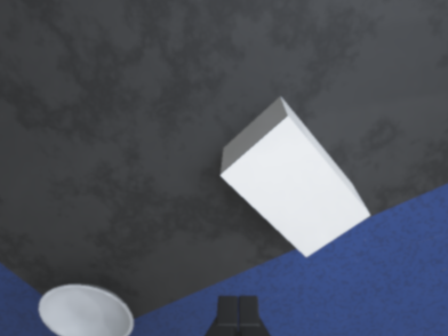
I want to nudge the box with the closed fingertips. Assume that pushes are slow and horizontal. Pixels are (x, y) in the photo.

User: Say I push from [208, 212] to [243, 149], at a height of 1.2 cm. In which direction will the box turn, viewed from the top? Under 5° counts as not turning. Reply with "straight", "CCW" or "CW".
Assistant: CW
